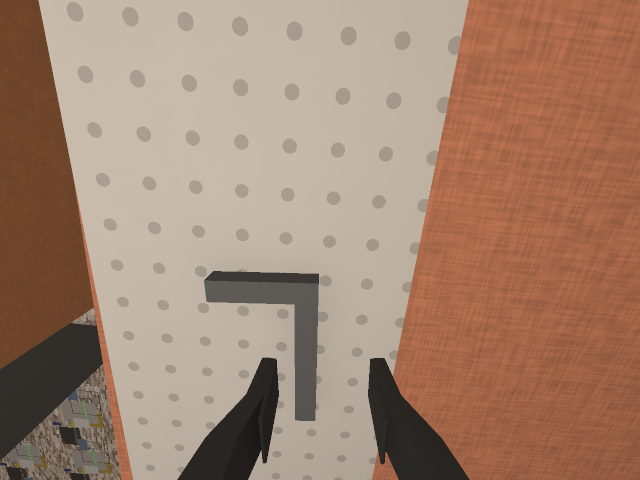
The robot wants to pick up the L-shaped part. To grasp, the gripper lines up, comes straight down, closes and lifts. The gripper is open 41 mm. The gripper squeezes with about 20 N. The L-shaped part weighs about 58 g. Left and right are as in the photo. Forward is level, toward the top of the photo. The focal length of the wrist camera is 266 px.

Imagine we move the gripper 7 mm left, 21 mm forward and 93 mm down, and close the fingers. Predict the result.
The fingers miss it, and close on air.

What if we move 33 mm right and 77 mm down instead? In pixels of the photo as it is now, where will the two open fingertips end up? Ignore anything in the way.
(339, 293) and (396, 293)

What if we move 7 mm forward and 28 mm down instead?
(284, 324) and (360, 324)

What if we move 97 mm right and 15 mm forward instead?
(499, 351) and (595, 351)

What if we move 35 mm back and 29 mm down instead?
(288, 384) and (357, 385)
